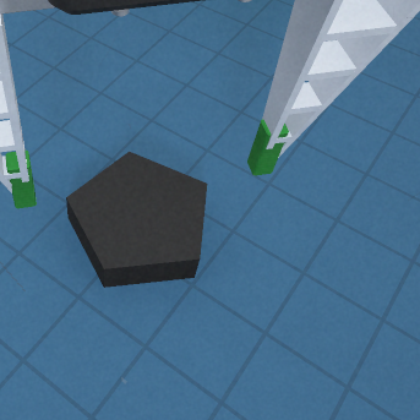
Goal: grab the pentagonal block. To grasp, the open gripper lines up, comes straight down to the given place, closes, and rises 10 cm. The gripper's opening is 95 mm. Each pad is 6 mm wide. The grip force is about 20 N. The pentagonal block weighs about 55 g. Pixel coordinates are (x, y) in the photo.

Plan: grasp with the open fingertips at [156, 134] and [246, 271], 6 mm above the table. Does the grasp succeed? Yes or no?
No
